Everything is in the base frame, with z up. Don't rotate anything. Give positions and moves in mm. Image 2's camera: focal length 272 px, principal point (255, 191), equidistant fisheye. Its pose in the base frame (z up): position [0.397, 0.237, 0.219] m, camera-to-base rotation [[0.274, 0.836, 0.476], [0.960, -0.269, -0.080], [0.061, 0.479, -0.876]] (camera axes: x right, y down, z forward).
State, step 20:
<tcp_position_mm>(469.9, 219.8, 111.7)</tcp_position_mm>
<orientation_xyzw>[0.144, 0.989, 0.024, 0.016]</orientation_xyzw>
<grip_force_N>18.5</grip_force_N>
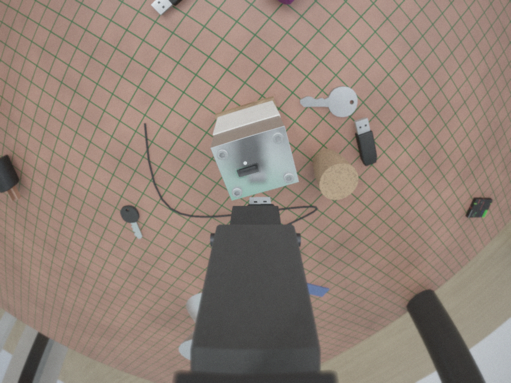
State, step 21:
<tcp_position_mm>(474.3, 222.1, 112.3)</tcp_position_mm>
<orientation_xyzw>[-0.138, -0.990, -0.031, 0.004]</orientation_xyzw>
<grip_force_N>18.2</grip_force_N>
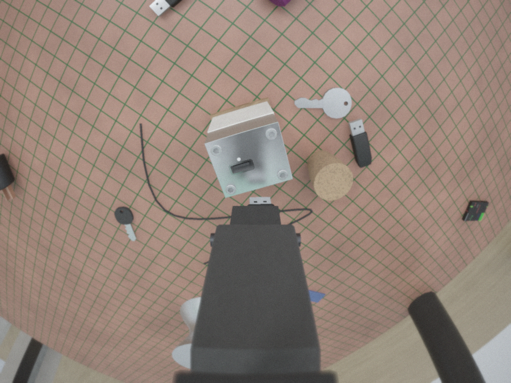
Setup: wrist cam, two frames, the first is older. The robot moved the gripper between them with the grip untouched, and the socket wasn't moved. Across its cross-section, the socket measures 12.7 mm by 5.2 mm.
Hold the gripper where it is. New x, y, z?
(474.3, 222.1, 112.3)

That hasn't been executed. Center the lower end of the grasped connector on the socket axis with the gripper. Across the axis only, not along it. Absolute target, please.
(456.2, 216.9, 112.3)

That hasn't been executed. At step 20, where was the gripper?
(469.9, 219.8, 111.7)

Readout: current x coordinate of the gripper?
474.3 mm
